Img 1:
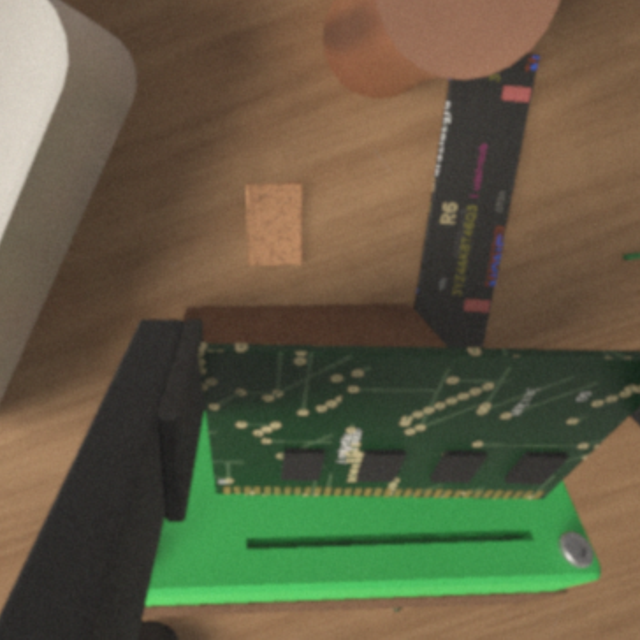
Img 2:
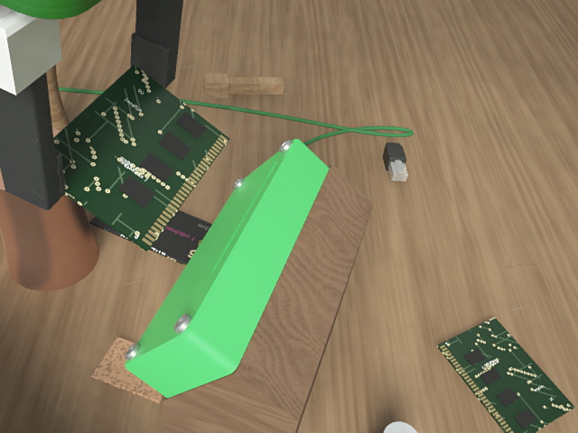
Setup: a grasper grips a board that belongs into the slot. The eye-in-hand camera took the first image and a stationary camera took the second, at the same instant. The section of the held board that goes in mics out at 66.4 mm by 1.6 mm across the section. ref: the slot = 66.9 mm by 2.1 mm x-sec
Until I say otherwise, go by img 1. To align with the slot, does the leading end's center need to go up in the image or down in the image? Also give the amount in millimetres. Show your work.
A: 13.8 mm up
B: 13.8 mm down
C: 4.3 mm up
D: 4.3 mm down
Leading end at (379, 492), slot at (390, 539)
Gap along the axis ≈ 21.8 mm
Pushed straight in, it lands at (361, 517)
Its miss has a component of 22.3 px up in the image
Scale that way ≈ 5.15 px/mm
Offset = 22.3 / 5.15 = 4.3 mm
Answer: D
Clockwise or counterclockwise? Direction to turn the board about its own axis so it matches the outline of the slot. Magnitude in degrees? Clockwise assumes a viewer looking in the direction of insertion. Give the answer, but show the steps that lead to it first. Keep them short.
Across its leading end, its midline runs from (222, 490) to (535, 495)
Matched to the slot, that would run from (221, 496) to (532, 488)
So it's rolled about 2° clockwise
Answer: counterclockwise, 2°
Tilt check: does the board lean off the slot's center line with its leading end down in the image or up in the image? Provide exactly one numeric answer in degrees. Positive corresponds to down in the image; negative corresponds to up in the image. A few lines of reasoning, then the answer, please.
Leading end at (379, 492)
30 mm back along its center line: (411, 418)
If it were straight, that would be at (416, 440)
The difference has a component of 23.1 px up in the image
At about 6.71 px/mm, that's 23.1 / 6.71 = 3.4 mm
Its back end leans asin(3.4 / 30) = 7° that way, so its leading end points down in the image
Answer: 7
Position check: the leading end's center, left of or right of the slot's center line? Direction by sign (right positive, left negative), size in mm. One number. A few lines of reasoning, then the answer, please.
Leading end at (379, 492), slot at (390, 539)
Gap along the axis ≈ 21.8 mm
Pushed straight in, it lands at (361, 517)
Its miss has a component of 26.0 px left
Scale that way ≈ 4.24 px/mm
Offset = 26.0 / 4.24 = 6.1 mm
Answer: -6.1
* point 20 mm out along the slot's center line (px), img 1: (411, 519)
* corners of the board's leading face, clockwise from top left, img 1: (222, 485), (533, 490), (537, 499), (222, 494)
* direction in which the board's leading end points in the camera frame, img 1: [-0.02, 0.78, 0.62]
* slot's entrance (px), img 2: (247, 211)
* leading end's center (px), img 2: (192, 189)
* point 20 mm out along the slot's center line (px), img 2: (209, 178)
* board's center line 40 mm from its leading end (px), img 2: (104, 124)
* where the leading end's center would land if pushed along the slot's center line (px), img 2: (235, 226)
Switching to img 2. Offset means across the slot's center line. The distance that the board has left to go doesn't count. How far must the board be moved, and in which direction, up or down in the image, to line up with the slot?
7.5 mm up
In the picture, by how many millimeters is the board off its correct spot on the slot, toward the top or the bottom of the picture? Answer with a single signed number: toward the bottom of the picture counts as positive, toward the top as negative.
+7.5 mm
